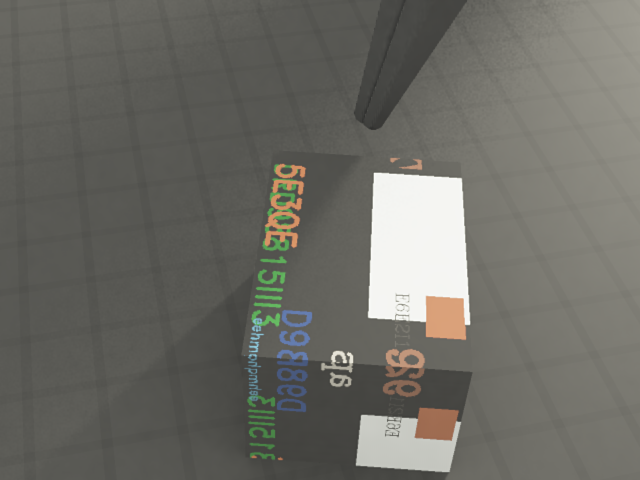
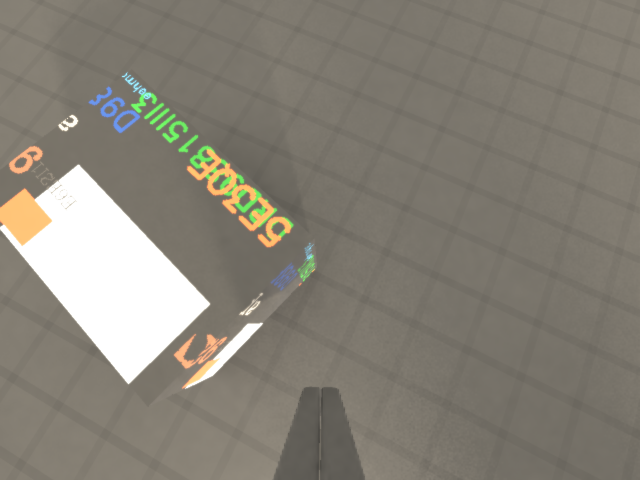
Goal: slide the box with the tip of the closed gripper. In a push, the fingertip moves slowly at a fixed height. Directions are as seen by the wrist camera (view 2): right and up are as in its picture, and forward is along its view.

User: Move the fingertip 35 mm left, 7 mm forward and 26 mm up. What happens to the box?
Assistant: It slides along with almost no turn.

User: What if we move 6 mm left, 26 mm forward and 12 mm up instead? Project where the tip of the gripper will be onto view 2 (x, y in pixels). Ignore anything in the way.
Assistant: [304, 330]

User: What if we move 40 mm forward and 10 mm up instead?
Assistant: [319, 325]

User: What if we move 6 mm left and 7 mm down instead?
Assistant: [301, 416]

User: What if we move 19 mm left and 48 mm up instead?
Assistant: [257, 235]
